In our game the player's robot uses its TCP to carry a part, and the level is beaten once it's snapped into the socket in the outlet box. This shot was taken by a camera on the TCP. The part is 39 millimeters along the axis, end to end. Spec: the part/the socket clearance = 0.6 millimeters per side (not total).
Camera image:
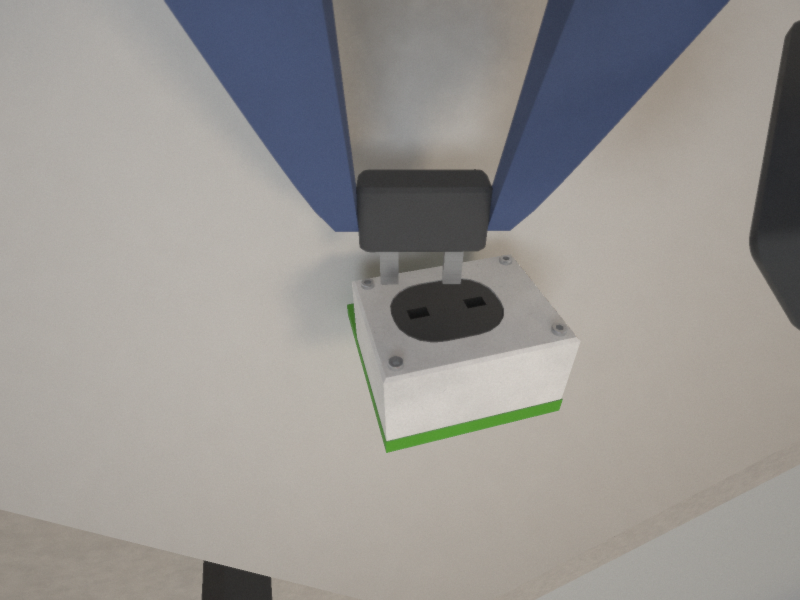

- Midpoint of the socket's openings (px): (446, 307)
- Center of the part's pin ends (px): (420, 282)
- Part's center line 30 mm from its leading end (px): (422, 204)
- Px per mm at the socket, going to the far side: 1.8
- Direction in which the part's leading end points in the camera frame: [0.00, 0.80, 0.60]
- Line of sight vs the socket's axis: 49°
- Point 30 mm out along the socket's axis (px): (451, 238)
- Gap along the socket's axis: 11 mm
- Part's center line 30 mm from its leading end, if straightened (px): (421, 207)
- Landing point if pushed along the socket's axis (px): (419, 304)
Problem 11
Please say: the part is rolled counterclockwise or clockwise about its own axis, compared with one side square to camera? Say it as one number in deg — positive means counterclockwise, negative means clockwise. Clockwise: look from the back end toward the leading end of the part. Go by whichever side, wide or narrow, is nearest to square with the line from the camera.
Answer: 4
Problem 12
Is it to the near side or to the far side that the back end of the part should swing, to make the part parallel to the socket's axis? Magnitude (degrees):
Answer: Near side, 3°
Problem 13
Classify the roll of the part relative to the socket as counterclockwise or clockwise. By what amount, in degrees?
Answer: Clockwise, 14°
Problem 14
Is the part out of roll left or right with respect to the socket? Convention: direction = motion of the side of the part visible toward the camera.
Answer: Left
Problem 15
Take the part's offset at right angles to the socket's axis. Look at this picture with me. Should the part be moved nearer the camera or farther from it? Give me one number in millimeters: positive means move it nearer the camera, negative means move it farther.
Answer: +1 mm
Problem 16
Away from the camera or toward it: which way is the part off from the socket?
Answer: away
